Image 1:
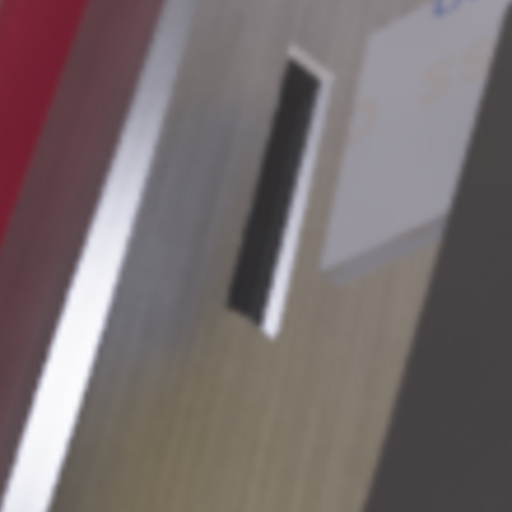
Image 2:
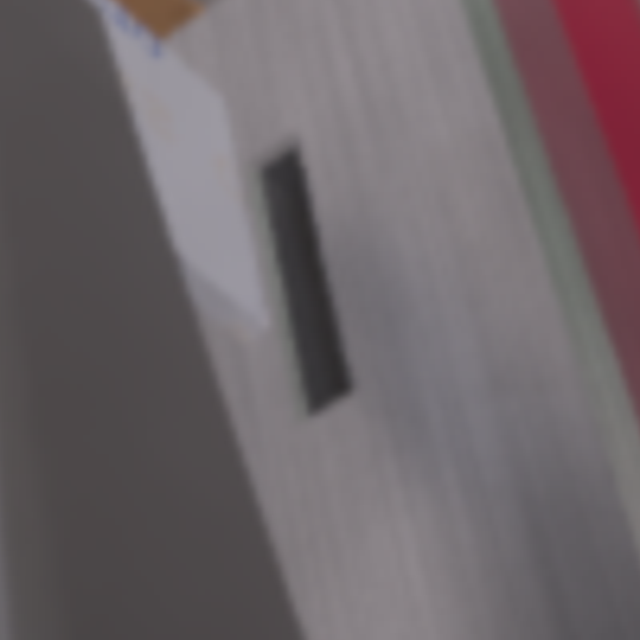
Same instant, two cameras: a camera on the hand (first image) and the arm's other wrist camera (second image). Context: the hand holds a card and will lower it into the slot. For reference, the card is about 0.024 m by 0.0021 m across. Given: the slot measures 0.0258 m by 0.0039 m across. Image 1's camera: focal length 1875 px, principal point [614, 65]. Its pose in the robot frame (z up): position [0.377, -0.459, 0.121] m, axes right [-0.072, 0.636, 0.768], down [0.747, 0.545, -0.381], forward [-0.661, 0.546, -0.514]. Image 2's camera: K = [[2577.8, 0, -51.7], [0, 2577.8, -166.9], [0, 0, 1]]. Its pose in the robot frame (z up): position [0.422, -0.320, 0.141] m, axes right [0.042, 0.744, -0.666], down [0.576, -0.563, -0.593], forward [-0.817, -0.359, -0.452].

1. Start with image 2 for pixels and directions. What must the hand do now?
Shift the card 0.7 mm away from the camera. Then slide it straight in.
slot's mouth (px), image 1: [282, 182]
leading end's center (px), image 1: [353, 155]
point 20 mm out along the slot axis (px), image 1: [460, 90]
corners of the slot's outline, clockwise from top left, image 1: [294, 52], [327, 76], [269, 326], [232, 302]
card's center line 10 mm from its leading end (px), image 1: [444, 108]
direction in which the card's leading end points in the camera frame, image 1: [-0.77, 0.38, 0.51]
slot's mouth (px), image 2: [297, 269]
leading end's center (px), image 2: [235, 216]
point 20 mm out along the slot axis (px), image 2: [126, 124]
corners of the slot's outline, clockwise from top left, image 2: [252, 165], [291, 139], [347, 387], [303, 414]
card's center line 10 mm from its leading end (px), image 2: [148, 142]
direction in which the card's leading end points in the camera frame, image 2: [0.67, 0.59, 0.45]
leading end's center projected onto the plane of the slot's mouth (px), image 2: [302, 273]
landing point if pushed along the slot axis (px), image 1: [284, 191]
